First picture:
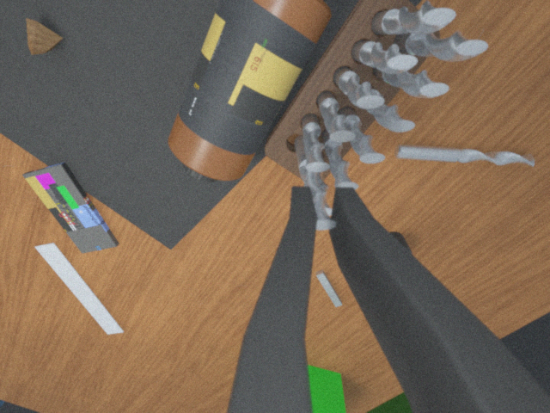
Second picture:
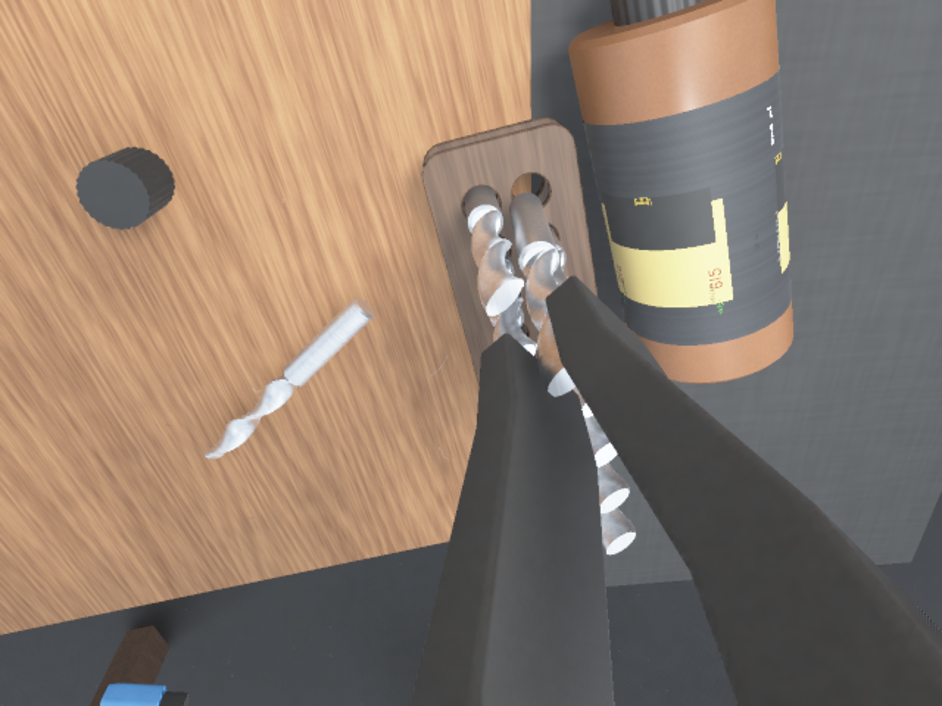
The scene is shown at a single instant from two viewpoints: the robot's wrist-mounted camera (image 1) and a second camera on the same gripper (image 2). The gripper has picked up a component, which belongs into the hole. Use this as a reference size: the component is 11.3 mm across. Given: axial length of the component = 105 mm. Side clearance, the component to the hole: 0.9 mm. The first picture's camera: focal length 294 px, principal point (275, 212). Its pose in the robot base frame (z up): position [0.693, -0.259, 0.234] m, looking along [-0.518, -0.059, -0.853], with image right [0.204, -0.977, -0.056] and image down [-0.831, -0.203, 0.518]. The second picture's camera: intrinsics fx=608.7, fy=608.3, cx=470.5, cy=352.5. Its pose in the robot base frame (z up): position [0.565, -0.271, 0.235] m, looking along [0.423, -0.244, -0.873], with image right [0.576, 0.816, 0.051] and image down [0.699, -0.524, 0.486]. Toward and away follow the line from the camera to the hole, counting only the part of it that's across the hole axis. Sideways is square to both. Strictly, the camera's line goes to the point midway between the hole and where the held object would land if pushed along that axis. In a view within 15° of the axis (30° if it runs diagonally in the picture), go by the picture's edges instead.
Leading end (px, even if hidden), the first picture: (302, 142)
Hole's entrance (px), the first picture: (295, 143)
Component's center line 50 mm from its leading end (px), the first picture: (309, 170)
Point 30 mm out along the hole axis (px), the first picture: (295, 158)
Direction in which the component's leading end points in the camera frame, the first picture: [-0.01, -0.52, 0.85]
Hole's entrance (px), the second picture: (531, 192)
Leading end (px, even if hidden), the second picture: (525, 207)
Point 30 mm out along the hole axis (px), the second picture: (544, 218)
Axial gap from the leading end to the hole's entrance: 2.3 mm
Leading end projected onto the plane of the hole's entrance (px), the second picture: (524, 206)
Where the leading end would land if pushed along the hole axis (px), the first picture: (302, 141)
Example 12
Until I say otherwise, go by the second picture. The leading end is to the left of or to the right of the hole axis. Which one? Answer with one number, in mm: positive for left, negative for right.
+4.0
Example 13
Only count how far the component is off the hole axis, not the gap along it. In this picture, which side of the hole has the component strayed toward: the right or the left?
It has strayed toward the left.
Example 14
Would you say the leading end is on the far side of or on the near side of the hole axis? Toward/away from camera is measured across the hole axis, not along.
Far side
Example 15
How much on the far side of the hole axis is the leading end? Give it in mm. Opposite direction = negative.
+3.0
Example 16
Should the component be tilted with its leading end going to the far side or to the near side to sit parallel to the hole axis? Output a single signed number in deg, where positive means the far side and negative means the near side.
+1
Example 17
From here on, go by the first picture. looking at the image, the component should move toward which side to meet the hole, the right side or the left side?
the left side
